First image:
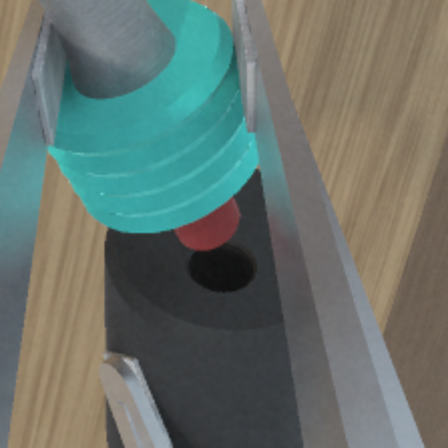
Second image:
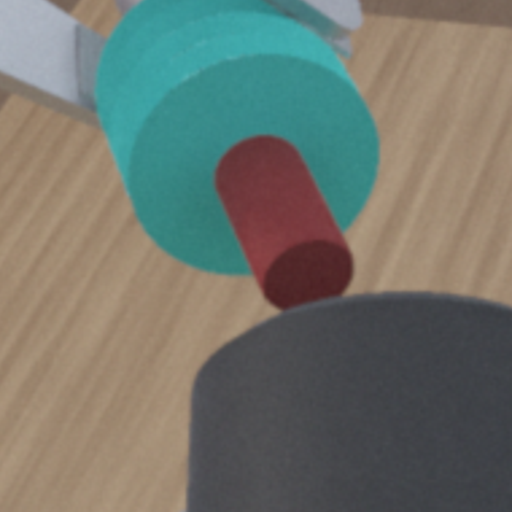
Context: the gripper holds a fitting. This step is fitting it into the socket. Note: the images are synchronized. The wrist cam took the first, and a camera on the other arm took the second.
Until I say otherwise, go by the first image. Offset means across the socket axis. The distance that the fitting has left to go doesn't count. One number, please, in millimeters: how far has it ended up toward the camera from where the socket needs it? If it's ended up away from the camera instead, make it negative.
+3.5 mm
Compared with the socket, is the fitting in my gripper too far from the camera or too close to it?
It's too close to the camera.
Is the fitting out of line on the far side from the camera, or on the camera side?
On the camera side, 3.5 mm.
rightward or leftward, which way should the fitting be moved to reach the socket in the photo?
rightward
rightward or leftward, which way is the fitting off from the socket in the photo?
leftward
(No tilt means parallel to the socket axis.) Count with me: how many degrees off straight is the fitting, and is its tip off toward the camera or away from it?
8 degrees, away from the camera.
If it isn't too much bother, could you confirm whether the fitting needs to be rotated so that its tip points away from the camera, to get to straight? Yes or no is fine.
No
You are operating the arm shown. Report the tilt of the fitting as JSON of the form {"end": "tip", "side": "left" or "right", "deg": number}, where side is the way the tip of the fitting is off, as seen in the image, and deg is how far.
{"end": "tip", "side": "right", "deg": 22}
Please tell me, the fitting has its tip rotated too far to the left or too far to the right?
Too far to the right.
